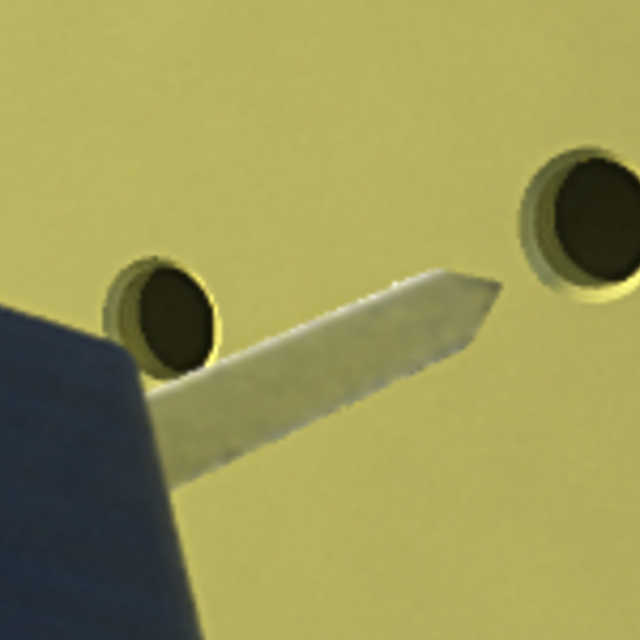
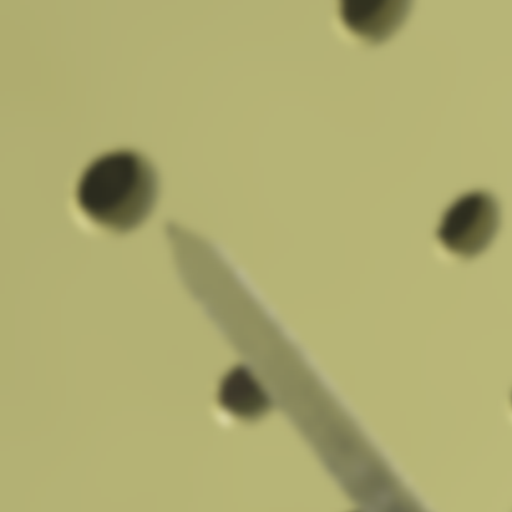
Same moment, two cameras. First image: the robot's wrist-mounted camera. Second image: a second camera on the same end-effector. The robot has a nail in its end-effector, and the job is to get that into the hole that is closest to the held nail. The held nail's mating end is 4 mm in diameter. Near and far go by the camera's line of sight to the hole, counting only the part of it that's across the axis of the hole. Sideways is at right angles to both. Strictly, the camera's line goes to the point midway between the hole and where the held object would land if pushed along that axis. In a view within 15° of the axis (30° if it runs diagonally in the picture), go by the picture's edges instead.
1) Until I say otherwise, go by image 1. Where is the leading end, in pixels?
(496,287)
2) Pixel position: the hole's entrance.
(589,225)
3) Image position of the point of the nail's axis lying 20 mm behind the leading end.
(297,378)
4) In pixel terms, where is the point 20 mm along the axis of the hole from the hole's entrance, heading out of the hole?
(388,297)
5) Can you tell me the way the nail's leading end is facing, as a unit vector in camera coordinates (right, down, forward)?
[0.61, -0.32, 0.73]
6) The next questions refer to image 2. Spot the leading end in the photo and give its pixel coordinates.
(167,221)
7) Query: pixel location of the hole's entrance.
(116,193)
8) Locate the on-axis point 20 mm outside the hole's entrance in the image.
(238,336)
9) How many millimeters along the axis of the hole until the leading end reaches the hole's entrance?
7.7 mm
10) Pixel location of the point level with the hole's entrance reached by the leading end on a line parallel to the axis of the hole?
(122,169)
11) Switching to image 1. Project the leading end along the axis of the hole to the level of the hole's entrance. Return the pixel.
(569,260)
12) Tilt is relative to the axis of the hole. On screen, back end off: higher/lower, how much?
Lower, 2°
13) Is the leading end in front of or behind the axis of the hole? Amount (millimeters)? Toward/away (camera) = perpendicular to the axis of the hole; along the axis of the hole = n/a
1.6 mm behind
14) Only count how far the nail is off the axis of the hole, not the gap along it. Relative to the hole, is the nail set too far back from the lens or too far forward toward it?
Too far back from the lens, 1.6 mm.
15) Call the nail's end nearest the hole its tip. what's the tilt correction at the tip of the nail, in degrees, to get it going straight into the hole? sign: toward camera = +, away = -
+2°
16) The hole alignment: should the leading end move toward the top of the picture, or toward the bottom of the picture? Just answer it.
Up
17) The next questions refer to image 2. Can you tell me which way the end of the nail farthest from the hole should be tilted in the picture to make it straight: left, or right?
Right
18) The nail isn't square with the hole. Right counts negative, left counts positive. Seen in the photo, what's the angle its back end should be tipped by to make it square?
-2°
